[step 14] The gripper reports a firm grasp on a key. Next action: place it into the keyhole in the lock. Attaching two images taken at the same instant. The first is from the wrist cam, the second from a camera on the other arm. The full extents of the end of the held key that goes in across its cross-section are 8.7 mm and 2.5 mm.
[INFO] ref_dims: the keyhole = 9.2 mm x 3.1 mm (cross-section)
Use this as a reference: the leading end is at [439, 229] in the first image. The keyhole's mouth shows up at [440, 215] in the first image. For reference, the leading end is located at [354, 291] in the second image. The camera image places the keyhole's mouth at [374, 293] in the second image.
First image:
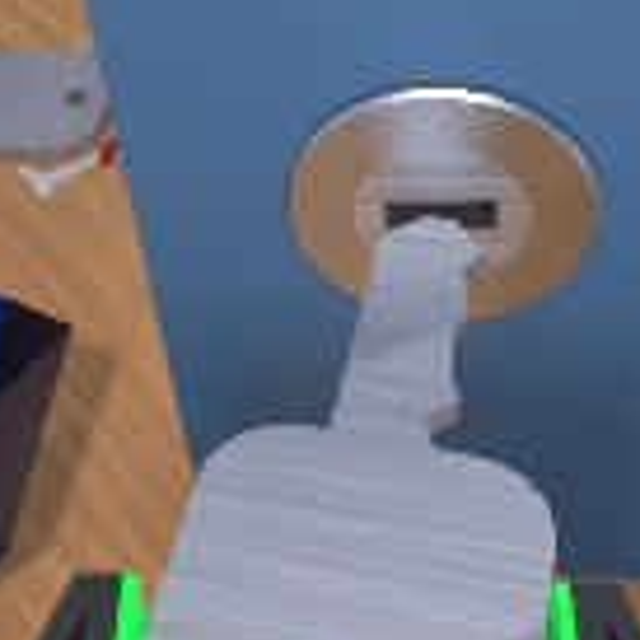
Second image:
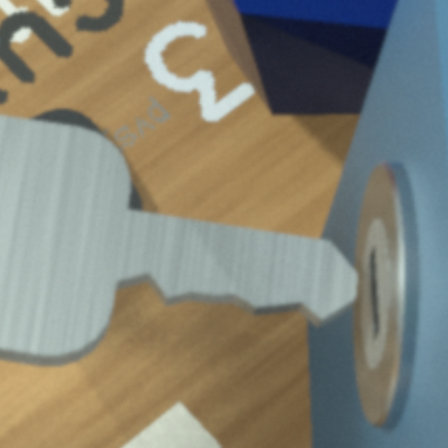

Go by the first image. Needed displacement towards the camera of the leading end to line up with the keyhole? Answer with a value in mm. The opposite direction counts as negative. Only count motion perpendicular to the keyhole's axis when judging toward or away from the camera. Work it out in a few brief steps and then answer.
The first image: leading end at [439, 229], keyhole at [440, 215]
The second image: leading end at [354, 291], keyhole at [374, 293]
Let g be the gap along the axis, d the offset away from the first image's camera, and s the offset to the right in the first image
s ≈ 0.0 mm
In the first image it looks 1.2 mm out along the axis: 0.69 g + 0.73 d = 1.2
In the second image it looks 1.9 mm out along the axis: 0.98 g + 0.16 d - 0.06 s = 1.9
Solving: g = 2.0 mm, d = -0.2 mm
Answer: -0.2
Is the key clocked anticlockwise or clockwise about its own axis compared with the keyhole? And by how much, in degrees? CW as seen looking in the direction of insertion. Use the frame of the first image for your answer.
clockwise, 5°
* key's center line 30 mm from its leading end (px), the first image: [369, 538]
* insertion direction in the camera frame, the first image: [0.11, -0.63, 0.77]
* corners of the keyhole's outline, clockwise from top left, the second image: [374, 244], [380, 330], [374, 343], [369, 258]
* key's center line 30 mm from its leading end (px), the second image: [51, 243]
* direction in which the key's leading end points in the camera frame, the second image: [0.98, 0.15, -0.12]
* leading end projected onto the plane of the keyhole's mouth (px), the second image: [375, 292]
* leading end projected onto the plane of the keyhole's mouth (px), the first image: [440, 213]
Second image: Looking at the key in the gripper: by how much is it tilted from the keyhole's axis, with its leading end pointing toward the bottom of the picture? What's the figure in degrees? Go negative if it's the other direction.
+6
